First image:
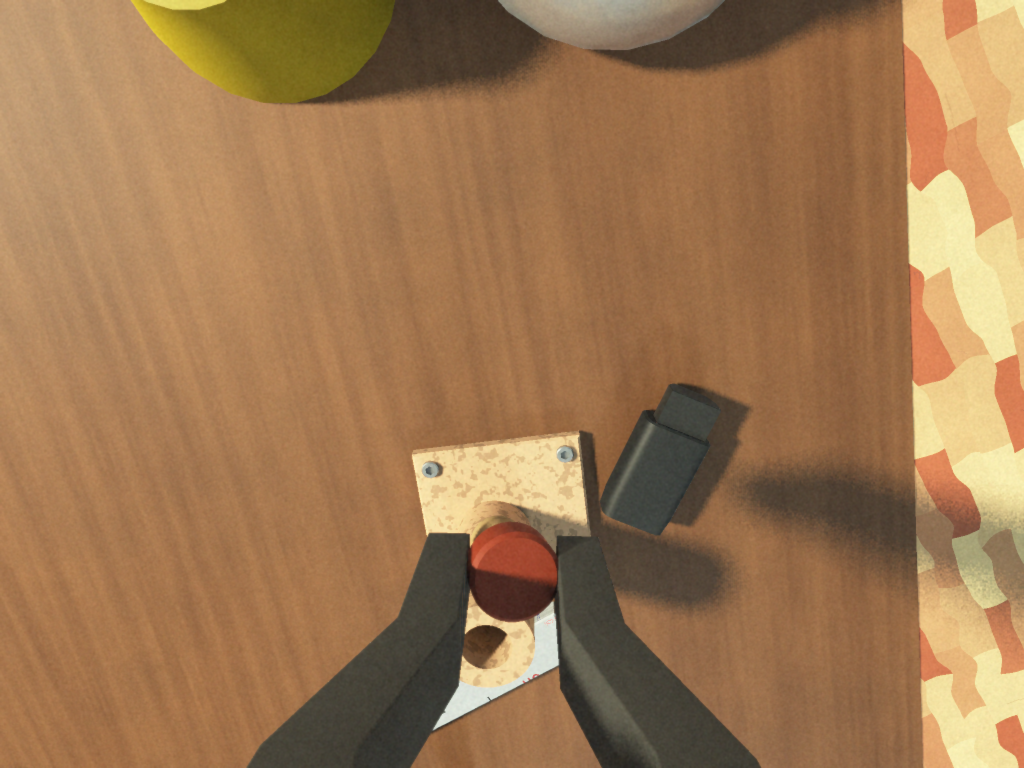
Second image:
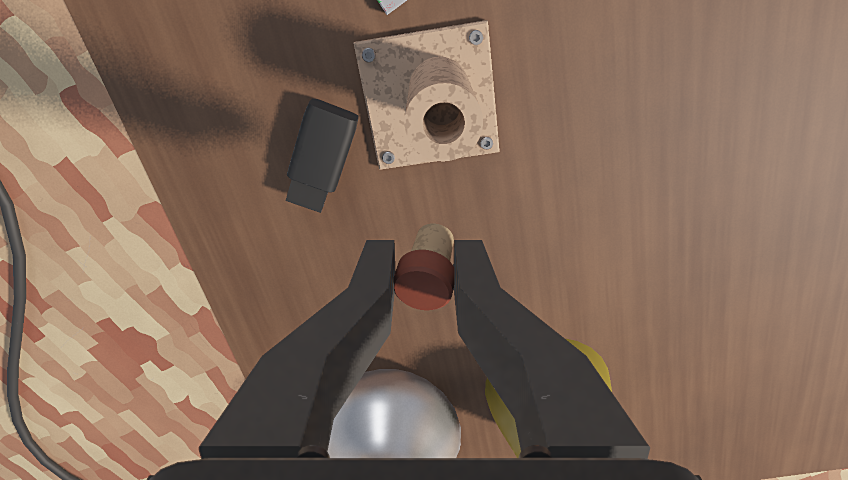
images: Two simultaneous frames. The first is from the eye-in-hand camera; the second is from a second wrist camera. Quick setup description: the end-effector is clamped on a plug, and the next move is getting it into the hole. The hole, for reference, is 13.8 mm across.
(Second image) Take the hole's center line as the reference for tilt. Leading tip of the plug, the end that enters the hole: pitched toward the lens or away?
Toward the lens

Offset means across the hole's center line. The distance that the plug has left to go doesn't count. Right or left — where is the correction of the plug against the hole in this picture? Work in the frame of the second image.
Right

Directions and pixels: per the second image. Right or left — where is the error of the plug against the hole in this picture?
Left

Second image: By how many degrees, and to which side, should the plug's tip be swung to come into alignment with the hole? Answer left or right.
11 degrees, left

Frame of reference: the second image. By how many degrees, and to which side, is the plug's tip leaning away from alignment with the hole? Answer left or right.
11 degrees, right

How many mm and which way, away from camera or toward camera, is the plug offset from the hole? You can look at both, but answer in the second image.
36.6 mm away from the camera.

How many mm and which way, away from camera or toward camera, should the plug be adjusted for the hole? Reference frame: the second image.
36.6 mm toward the camera.
